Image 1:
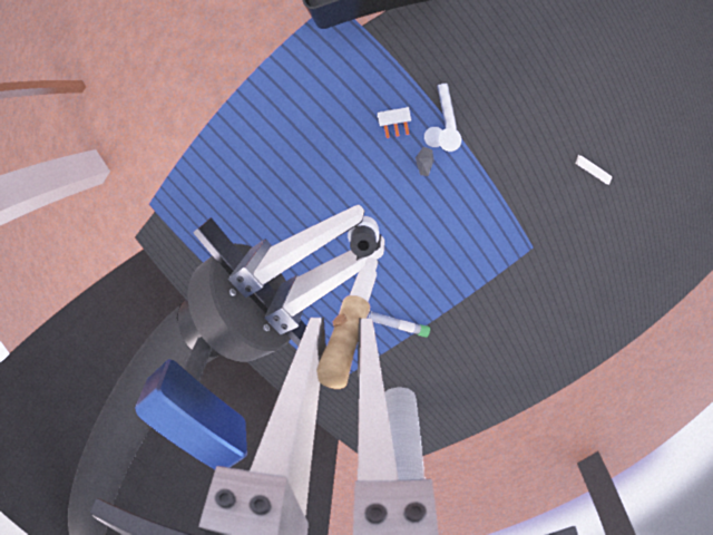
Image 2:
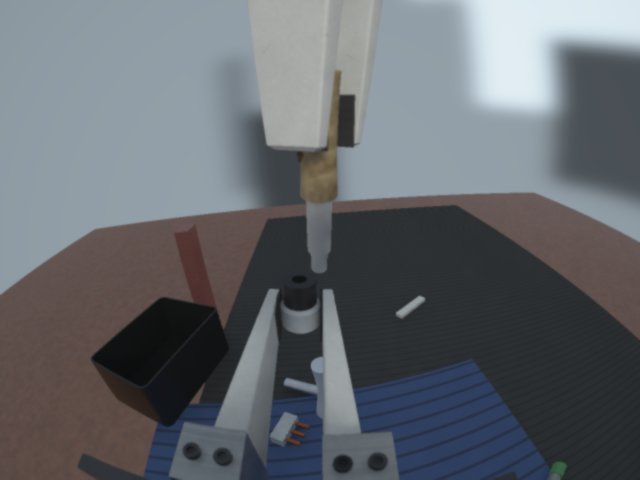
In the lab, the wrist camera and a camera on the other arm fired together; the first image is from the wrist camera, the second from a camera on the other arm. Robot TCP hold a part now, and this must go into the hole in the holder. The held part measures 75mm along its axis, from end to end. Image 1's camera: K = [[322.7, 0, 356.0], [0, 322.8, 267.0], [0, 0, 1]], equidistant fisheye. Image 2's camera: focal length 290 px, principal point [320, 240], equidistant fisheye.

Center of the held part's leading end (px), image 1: [371, 261]
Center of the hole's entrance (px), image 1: [363, 245]
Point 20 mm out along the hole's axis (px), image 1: [363, 262]
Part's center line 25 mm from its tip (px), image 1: [361, 291]
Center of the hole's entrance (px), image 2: [299, 279]
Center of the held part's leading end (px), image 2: [319, 268]
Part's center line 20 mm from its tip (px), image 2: [319, 228]
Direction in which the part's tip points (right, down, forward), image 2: [0.00, 0.79, 0.62]
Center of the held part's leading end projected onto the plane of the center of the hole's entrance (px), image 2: [319, 279]
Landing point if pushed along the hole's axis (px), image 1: [371, 257]

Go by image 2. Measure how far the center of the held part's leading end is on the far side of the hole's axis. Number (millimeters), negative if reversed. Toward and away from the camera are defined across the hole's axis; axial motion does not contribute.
0

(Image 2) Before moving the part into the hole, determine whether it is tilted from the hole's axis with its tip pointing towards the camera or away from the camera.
Away

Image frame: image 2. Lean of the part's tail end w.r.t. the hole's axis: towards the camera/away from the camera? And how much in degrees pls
Towards, 15°

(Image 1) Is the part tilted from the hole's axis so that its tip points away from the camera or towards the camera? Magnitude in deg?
Towards, 8°

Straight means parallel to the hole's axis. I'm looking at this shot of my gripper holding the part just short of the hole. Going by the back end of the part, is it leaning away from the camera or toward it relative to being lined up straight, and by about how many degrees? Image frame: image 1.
Away from the camera, 8°
